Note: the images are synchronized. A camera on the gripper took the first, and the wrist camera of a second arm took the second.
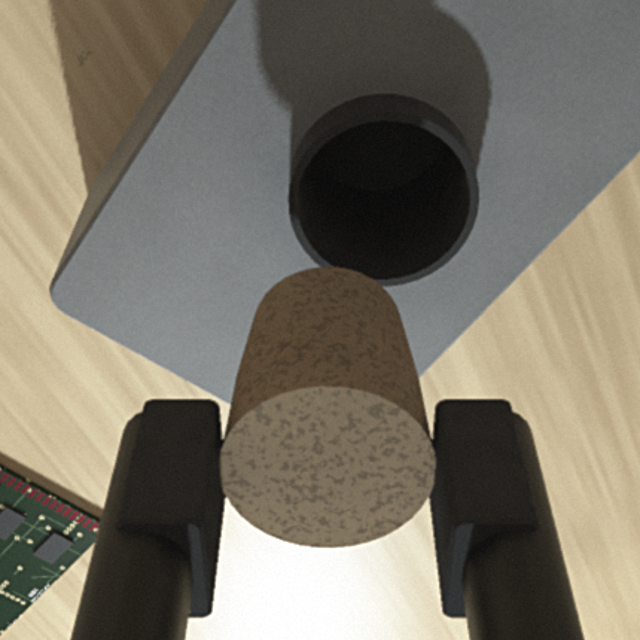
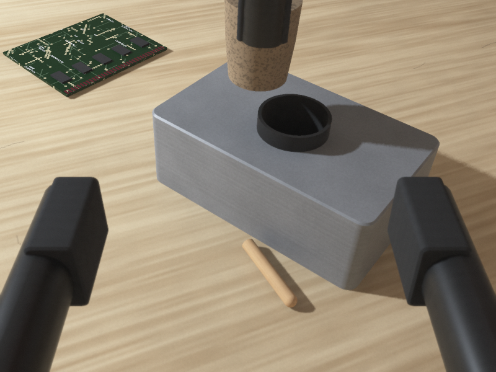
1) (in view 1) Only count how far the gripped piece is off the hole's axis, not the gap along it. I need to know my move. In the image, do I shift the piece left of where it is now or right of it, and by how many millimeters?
Right of it, 9.6 mm
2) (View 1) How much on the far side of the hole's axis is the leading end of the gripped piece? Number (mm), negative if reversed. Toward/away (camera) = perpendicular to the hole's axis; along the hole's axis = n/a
15.2
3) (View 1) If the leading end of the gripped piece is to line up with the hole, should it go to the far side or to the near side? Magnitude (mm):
Near side, 15.2 mm
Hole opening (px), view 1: (383, 204)
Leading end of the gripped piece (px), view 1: (327, 332)
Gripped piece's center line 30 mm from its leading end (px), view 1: (327, 458)
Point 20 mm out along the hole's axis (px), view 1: (390, 270)
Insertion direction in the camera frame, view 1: [0.00, -0.63, 0.78]
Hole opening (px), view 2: (294, 114)
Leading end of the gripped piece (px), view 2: (257, 75)
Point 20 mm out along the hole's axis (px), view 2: (300, 71)
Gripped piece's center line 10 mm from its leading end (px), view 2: (259, 52)
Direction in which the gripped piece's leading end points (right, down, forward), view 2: [-0.05, 0.73, 0.68]
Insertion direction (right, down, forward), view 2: [-0.05, 0.73, 0.68]
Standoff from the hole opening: 12.0 mm
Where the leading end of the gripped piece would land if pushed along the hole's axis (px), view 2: (255, 100)
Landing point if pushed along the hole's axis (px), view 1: (327, 291)
